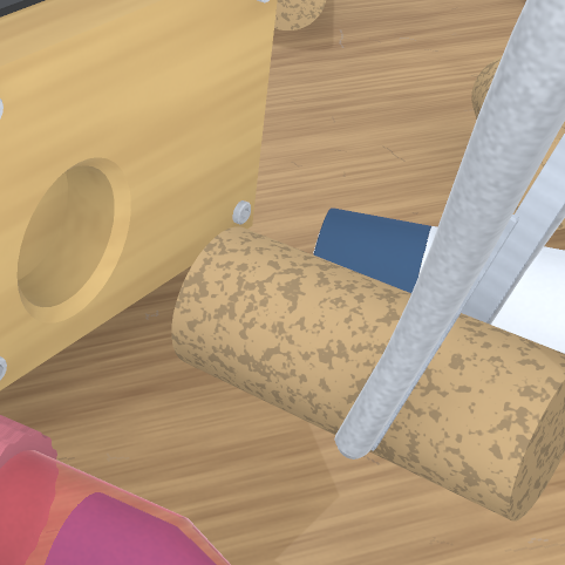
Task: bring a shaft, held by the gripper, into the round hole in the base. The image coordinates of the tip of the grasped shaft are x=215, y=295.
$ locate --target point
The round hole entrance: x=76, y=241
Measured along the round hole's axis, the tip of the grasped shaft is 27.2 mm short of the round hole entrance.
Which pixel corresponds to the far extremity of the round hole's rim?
x=112, y=257
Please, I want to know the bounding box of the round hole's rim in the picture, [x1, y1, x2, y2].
[26, 169, 123, 311]
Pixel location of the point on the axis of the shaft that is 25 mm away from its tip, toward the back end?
x=364, y=361
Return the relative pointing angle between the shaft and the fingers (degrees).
74
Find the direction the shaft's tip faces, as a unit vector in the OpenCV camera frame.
[-0.74, -0.36, 0.57]
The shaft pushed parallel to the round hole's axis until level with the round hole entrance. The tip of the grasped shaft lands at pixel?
x=77, y=235
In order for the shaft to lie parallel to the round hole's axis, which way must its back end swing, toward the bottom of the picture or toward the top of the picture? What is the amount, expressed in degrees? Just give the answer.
0°
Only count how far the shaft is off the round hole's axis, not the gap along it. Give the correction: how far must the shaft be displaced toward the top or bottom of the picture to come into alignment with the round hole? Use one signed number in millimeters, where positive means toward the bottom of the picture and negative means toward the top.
+1 mm
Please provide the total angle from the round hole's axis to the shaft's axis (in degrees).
0
